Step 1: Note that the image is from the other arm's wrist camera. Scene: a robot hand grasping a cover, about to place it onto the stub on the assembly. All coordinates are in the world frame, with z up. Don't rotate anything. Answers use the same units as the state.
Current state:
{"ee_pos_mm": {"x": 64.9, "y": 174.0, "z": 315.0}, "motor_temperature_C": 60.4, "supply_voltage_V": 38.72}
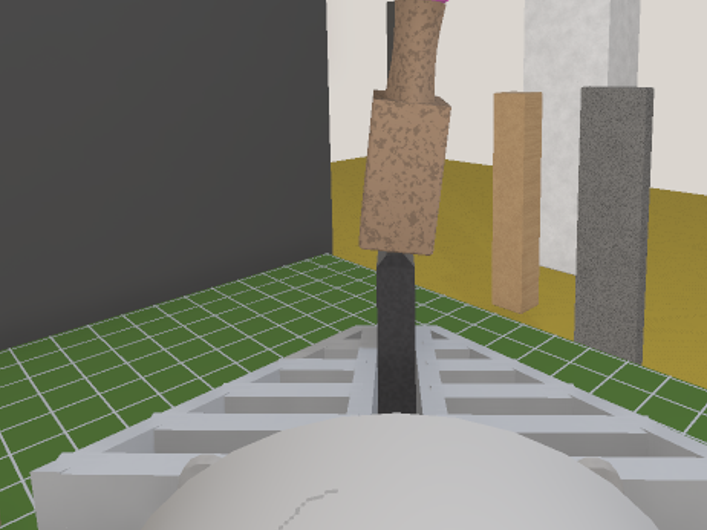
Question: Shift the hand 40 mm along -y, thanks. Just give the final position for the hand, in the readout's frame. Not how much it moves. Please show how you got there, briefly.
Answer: Now at {"x": 64.9, "y": 174.0, "z": 315.0}
Move by {"x": 0.0, "y": -40.0, "z": 0.0}
x: 64.9 + 0.0 = 64.9
y: 174.0 - 40.0 = 134.0
z: 315.0 + 0.0 = 315.0
Answer: {"x": 64.9, "y": 134.0, "z": 315.0}
